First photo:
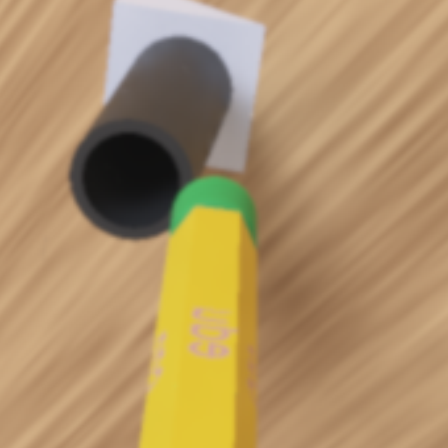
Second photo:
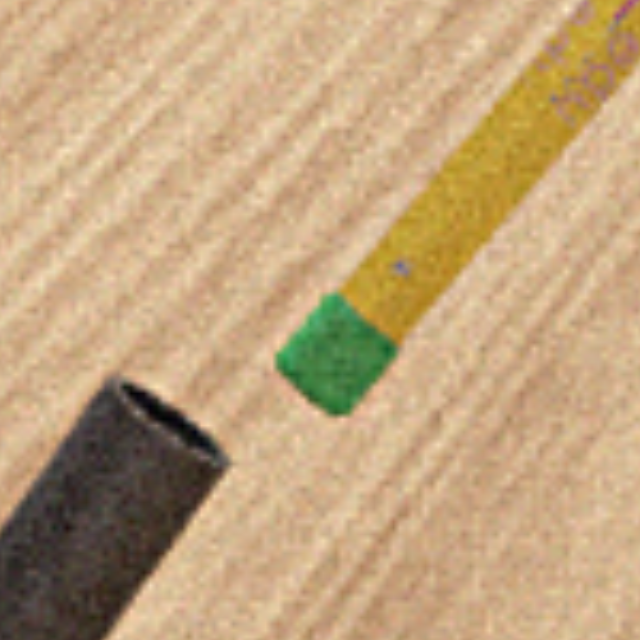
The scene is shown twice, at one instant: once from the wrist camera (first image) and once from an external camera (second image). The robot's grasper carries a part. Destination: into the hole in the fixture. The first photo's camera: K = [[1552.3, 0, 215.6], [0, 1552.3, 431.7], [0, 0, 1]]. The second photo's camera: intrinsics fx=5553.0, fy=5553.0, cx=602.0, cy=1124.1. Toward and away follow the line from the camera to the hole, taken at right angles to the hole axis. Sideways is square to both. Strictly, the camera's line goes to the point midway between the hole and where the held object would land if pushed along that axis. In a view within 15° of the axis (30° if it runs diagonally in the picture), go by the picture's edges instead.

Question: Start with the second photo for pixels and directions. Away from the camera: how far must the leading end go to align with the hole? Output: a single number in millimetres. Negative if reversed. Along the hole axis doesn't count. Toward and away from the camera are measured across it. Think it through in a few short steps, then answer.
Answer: The second photo: leading end at (305, 393), hole at (170, 420)
The first photo: leading end at (214, 214), hole at (131, 180)
Let g be the gap along the axis, d the offset away from the second photo's camera, and s the offset to the right in the second photo
s ≈ 8.7 mm
In the second photo it looks 9.4 mm out along the axis: 0.98 g + 0.2 d = 9.4
In the first photo it looks -1.2 mm out along the axis: 0.35 g - 0.92 d + 0.14 s = -1.2
Solving: g = 8.4 mm, d = 5.8 mm
So: -5.8

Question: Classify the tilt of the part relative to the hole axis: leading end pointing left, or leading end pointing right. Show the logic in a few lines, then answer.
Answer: Leading end at (305, 393)
30 mm back along its center line: (513, 147)
If it were straight, that would be at (492, 133)
The difference has a component of 25.1 px right
At about 10.89 px/mm, that's 25.1 / 10.89 = 2.3 mm
Its rear end leans asin(2.3 / 30) = 4° that way, so its leading end points left
So: left

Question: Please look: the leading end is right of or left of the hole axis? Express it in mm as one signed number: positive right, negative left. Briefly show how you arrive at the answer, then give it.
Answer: Leading end at (305, 393), hole at (170, 420)
Gap along the axis ≈ 8.5 mm
Pushed straight in, it lands at (253, 465)
Its miss has a component of 94.0 px right
Scale that way ≈ 10.79 px/mm
Offset = 94.0 / 10.79 = 8.7 mm
So: 8.7

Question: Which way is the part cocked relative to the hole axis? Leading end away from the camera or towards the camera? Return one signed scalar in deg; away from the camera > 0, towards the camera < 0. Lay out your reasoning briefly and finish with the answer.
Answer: If it were straight, the part would be seen about 80° from end-on
It's seen about 83° from end-on
Its rear end leans 83 - 80 = 3° away from the camera, so its leading end points towards the camera
So: -3

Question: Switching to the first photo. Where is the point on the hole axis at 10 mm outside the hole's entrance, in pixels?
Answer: (115, 210)

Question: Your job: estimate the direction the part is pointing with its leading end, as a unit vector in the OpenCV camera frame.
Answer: [0.02, -0.46, 0.89]

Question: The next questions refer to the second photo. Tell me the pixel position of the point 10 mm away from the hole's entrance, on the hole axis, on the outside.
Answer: (231, 333)

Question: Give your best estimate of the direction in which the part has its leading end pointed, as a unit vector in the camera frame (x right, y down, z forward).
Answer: [-0.65, 0.74, 0.18]

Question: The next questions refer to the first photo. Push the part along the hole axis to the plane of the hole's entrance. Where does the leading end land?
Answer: (224, 188)
